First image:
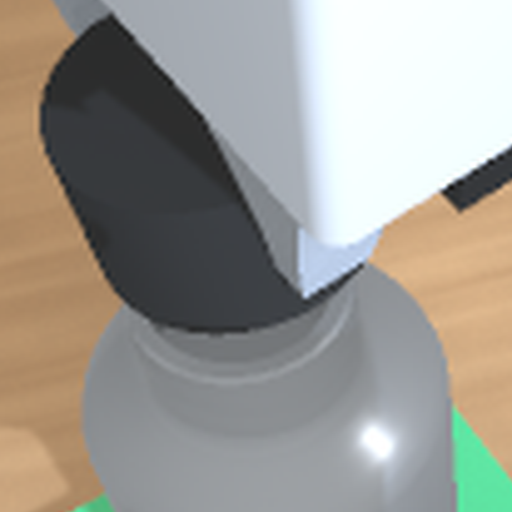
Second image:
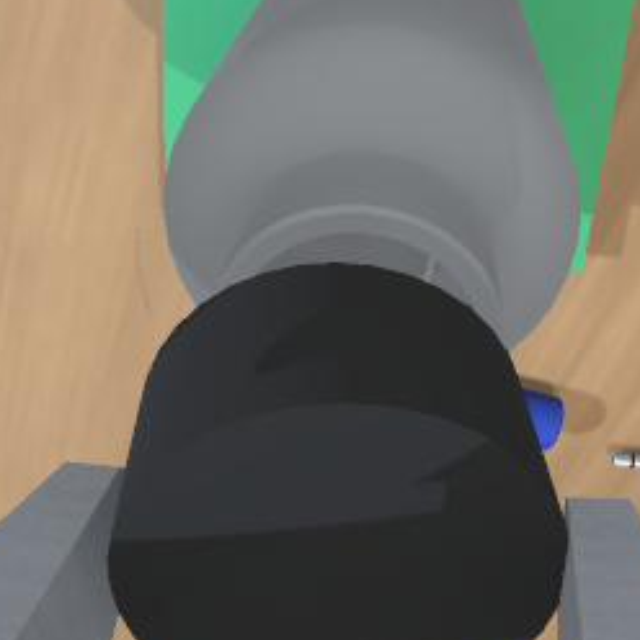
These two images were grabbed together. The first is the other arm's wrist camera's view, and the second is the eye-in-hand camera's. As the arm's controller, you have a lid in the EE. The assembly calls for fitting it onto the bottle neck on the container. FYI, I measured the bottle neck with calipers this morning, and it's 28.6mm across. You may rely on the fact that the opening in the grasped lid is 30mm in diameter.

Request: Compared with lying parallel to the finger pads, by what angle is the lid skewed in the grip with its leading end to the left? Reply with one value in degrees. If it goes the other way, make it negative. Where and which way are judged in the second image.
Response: +10
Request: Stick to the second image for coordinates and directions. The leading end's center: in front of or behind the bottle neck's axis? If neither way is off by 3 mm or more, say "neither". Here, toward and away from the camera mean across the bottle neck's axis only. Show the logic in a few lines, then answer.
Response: The second image: leading end at (332, 430), bottle neck at (356, 339)
The first image: leading end at (241, 218), bottle neck at (237, 282)
Let g be the gap along the axis, d the offset away from the second image's camera, and s the offset to the right in the second image
s ≈ -1.2 mm
In the second image it looks 8.2 mm out along the axis: 0.57 g + 0.82 d + 0.01 s = 8.2
In the first image it looks 2.2 mm across the axis (right is positive): 0.96 d - 0.28 s = 2.2
Solving: g = 11.6 mm, d = 1.9 mm
=> neither
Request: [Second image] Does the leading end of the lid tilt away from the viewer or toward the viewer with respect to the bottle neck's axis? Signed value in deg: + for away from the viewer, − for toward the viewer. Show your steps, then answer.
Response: If it were straight, the lid would be seen about 40° from end-on
It's seen about 38° from end-on
Its back end leans 40 - 38 = 2° toward the viewer, so its leading end points away from the viewer
=> +2
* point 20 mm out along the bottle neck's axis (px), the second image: (341, 481)
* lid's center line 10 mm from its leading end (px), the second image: (336, 507)
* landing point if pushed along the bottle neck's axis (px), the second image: (342, 354)
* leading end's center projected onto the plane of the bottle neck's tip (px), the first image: (256, 282)
